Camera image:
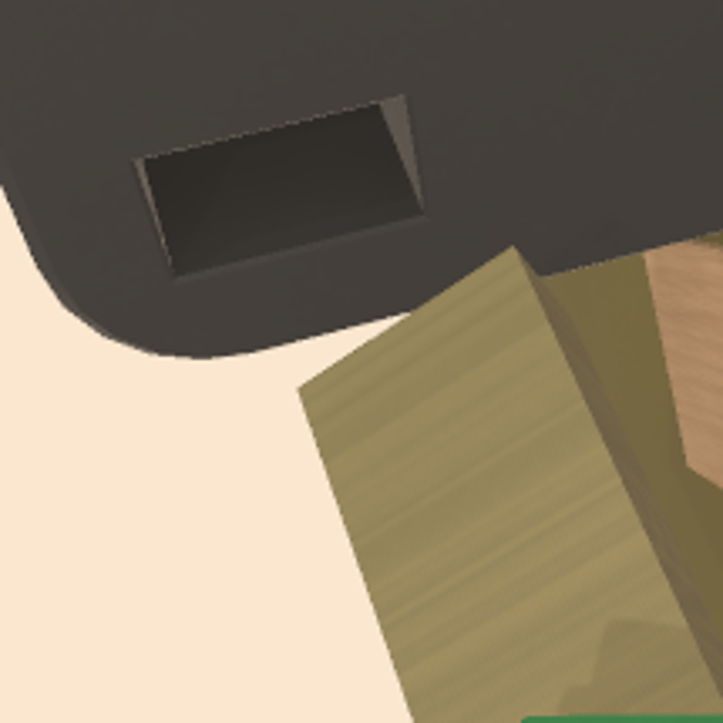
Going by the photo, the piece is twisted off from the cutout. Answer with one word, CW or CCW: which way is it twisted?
CCW
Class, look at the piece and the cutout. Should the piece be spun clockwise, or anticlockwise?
clockwise
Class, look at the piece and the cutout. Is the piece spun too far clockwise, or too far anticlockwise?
anticlockwise
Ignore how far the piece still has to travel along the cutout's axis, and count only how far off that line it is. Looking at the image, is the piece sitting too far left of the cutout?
No
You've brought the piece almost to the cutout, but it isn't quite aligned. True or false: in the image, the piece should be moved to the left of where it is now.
True
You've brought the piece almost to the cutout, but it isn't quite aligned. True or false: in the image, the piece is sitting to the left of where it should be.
False
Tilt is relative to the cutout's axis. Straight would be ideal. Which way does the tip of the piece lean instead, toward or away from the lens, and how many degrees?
Toward the lens, 3°
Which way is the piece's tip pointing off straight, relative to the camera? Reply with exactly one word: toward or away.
toward
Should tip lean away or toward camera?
away
